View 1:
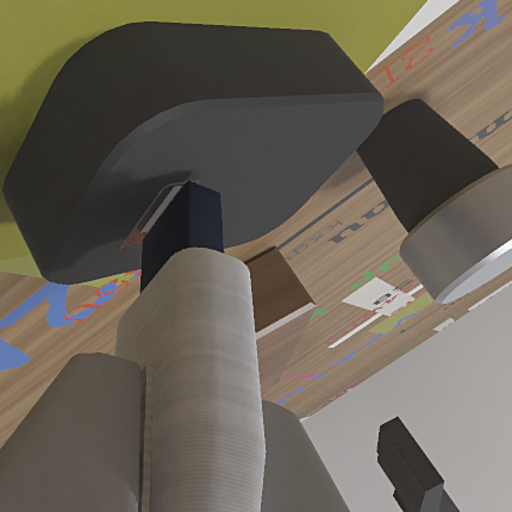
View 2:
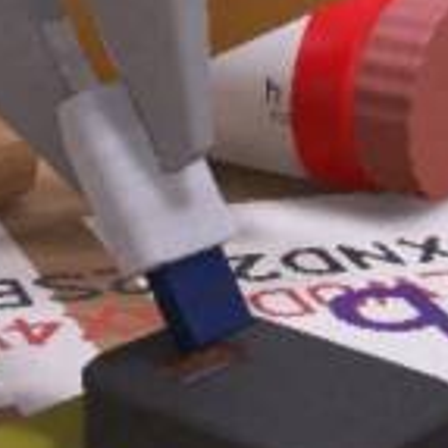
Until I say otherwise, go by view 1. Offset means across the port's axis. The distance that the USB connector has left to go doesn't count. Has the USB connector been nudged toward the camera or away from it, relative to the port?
Toward it
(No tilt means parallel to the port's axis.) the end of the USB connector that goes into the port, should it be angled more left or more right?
left
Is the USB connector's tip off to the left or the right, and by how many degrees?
The right, 23°
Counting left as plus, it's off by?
-2 mm
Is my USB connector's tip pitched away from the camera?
Yes.
